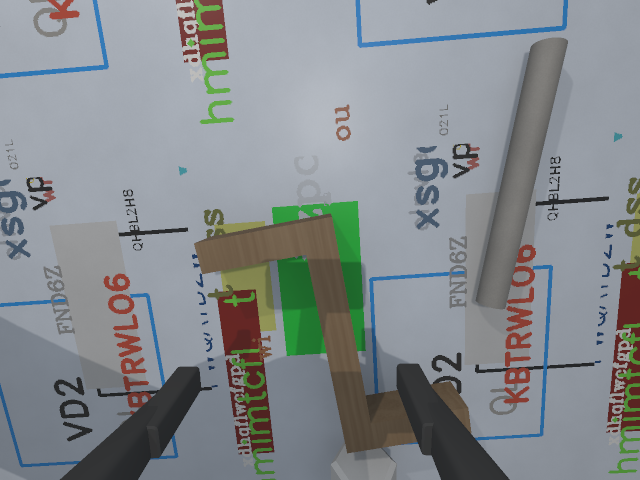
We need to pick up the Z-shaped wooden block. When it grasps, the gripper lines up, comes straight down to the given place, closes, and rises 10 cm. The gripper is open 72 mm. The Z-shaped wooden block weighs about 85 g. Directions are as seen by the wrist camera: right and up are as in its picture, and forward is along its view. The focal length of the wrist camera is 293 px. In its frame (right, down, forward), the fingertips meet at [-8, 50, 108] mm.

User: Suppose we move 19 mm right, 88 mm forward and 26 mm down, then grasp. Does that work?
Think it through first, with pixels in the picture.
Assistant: Open fingertips: [282, 354] and [390, 352]
Their height above the table: 12 mm
Way in: clear.
The fingers overlap it by 14 mm from their tips.
Width at the pads: 20 mm
Once gripped, the pads press on it about 10° from head-on.
Weight: about 85 g
Center of mass: [338, 333], 15 mm horizontally from the middle of where it's gripped
The pads can hold that.
Answer: Yes.

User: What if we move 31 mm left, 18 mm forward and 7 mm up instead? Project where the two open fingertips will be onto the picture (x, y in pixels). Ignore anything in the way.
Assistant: [144, 342] and [312, 339]

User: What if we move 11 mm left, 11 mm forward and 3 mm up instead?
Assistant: [184, 357] and [361, 354]
